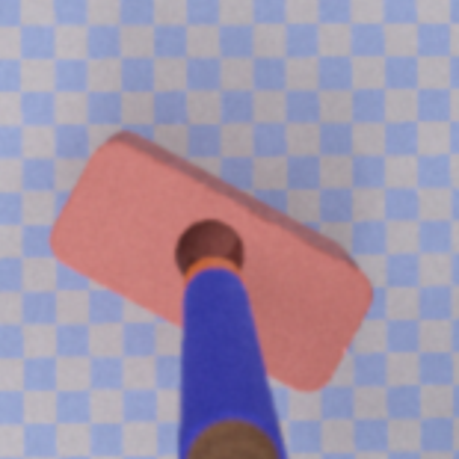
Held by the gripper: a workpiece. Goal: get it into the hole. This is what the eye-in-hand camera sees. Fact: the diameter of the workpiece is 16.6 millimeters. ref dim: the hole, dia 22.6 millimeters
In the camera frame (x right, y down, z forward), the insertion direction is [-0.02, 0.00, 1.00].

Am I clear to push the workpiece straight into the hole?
Yes. It's lined up and straight, so guide it straight in.
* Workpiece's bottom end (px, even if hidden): (214, 287)
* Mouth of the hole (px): (209, 254)
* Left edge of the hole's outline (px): (174, 254)
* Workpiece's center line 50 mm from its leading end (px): (220, 347)
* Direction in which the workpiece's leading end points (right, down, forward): [-0.02, 0.01, 1.00]

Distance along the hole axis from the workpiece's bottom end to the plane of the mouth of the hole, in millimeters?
Can't tell exactly when looking along the axis: roughly 33 to 63 mm. A look from the side would settle it.
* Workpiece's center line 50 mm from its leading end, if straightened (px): (221, 348)
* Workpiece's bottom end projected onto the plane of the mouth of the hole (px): (209, 249)
